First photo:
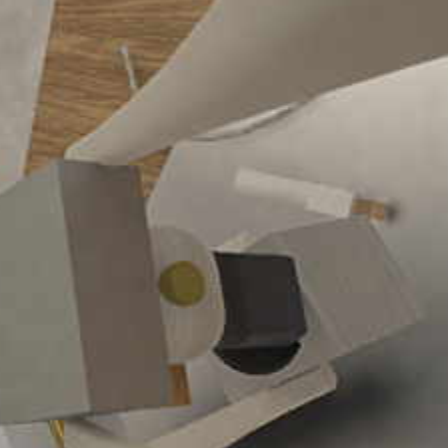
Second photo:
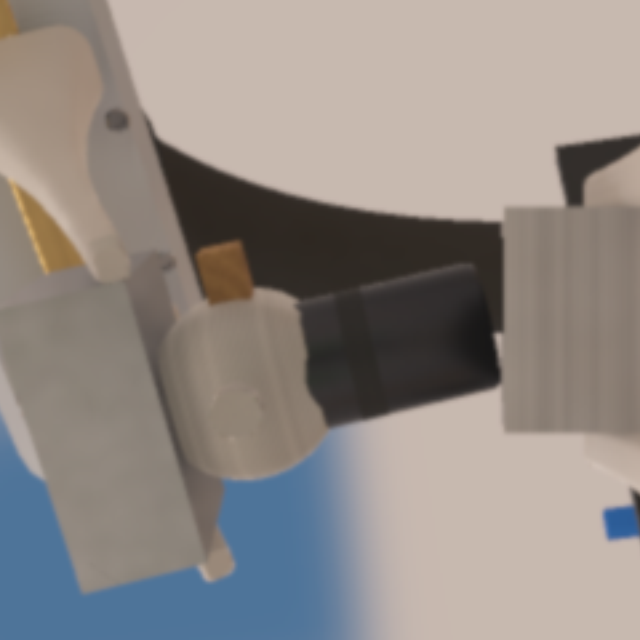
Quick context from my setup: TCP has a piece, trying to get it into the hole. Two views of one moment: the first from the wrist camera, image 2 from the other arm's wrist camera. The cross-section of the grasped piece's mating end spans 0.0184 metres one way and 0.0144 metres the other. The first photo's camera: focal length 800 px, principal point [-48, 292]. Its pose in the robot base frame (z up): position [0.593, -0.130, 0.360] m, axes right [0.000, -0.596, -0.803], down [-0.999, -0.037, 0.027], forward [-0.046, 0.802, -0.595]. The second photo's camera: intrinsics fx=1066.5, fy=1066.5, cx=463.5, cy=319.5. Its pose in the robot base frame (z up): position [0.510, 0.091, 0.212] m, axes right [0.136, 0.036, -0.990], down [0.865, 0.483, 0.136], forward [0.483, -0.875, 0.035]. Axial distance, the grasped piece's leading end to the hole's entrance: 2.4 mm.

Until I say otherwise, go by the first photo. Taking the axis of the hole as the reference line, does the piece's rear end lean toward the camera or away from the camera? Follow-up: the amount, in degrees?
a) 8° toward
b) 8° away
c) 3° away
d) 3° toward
b
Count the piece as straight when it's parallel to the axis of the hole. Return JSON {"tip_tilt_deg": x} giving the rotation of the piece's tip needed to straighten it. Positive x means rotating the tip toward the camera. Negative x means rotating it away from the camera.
{"tip_tilt_deg": -8}
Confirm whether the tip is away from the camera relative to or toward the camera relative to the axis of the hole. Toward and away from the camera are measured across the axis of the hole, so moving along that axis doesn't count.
Toward
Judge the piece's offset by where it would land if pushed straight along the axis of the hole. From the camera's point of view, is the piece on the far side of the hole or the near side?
The near side
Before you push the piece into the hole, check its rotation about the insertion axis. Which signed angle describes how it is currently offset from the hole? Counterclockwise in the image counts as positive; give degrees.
-14°
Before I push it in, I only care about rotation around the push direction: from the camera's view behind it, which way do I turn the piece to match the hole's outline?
Counterclockwise
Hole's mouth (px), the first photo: [249, 322]
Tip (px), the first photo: [279, 300]
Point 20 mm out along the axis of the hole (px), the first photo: [195, 340]
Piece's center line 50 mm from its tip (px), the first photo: [76, 299]
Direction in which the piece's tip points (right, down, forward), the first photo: [0.88, 0.01, 0.48]
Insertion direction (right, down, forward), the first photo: [0.76, -0.15, 0.64]
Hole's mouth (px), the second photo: [503, 320]
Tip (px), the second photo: [486, 324]
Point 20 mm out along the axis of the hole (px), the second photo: [353, 320]
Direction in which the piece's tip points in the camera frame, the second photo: [0.97, -0.23, 0.08]
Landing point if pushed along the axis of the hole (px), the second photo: [502, 324]
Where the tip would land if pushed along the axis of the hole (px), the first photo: [285, 298]
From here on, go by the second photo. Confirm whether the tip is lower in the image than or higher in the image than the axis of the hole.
Lower
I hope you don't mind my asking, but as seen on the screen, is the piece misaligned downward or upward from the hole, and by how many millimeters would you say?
Downward, 0.7 mm
